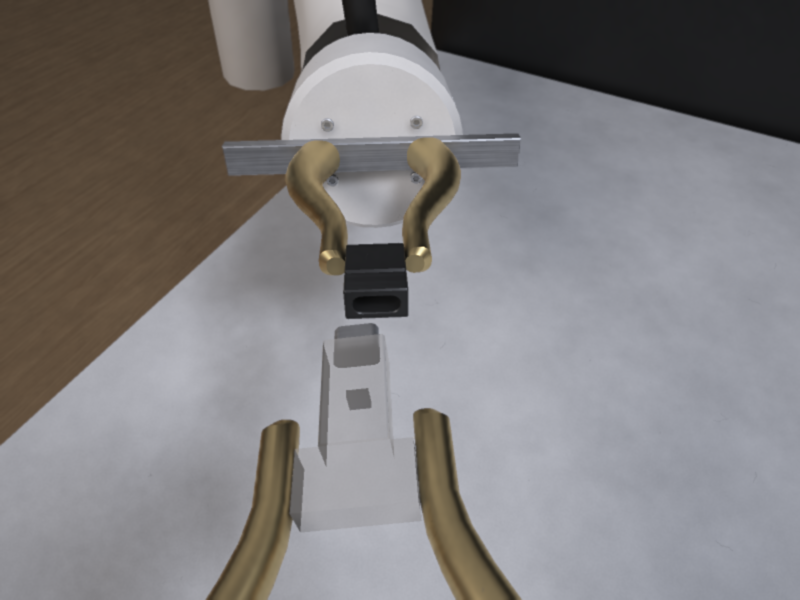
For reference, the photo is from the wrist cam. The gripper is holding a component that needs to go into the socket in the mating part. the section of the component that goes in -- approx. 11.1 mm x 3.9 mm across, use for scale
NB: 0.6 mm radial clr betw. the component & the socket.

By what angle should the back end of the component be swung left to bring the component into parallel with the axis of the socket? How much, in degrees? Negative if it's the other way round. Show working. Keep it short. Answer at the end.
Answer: Tip at (356, 329)
30 mm back along its center line: (357, 437)
If it were straight, that would be at (354, 423)
The difference has a component of 2.4 px right
At about 4.84 px/mm, that's 2.4 / 4.84 = 0.5 mm
Its back end leans asin(0.5 / 30) = 1° that way, so its tip points left
=> 1

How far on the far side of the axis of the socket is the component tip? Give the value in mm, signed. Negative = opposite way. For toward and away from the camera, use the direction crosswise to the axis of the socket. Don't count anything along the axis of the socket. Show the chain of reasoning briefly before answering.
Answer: Tip at (356, 329), socket at (376, 304)
Gap along the axis ≈ 7.1 mm
Pushed straight in, it lands at (357, 312)
Its miss has a component of 7.2 px away from the camera
Scale that way ≈ 3.1 px/mm
Offset = 7.2 / 3.1 = 2.3 mm
=> 2.3

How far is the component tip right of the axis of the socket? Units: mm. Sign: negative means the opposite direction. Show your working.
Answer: Tip at (356, 329), socket at (376, 304)
Gap along the axis ≈ 7.1 mm
Pushed straight in, it lands at (357, 312)
Its miss has a component of 19.4 px left
Scale that way ≈ 3.91 px/mm
Offset = 19.4 / 3.91 = 5.0 mm
=> -5.0

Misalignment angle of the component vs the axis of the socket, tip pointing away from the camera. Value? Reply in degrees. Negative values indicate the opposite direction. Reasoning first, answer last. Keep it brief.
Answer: If it were straight, the component would be seen about 40° from end-on
It's seen about 49° from end-on
Its back end leans 49 - 40 = 9° away from the camera, so its tip points toward the camera
=> -9

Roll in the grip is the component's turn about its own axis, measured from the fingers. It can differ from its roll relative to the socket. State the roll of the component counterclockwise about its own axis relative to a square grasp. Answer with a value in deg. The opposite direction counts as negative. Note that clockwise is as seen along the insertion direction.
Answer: 2
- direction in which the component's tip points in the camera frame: [-0.06, -0.72, 0.69]
